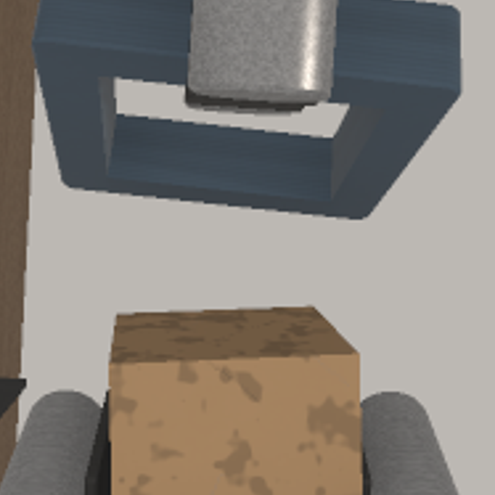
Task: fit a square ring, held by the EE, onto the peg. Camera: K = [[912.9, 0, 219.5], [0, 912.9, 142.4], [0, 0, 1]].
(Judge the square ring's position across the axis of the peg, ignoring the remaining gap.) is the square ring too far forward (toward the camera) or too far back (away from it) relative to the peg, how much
too far forward, 9.6 mm

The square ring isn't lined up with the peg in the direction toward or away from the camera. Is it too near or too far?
Too near

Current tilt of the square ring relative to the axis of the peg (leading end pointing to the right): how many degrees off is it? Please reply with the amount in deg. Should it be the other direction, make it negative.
-6

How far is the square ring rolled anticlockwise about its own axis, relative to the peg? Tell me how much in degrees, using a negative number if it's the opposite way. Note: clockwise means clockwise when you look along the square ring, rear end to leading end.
-1

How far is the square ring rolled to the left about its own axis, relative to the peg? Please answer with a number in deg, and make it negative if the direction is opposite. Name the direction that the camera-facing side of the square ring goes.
+1

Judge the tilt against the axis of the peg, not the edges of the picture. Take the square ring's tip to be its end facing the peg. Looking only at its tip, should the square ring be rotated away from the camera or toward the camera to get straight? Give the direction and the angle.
Away from the camera, 24°

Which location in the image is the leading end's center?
(229, 147)

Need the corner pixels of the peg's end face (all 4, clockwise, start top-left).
(116, 313), (313, 306), (359, 353), (108, 364)

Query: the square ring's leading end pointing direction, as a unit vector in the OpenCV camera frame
[-0.09, 0.92, -0.39]

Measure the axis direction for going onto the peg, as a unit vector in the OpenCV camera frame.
[0.02, 1.00, 0.01]

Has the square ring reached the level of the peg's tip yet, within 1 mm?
no

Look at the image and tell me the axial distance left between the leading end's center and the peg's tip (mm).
20.0

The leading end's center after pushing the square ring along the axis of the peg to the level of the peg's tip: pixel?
(234, 353)
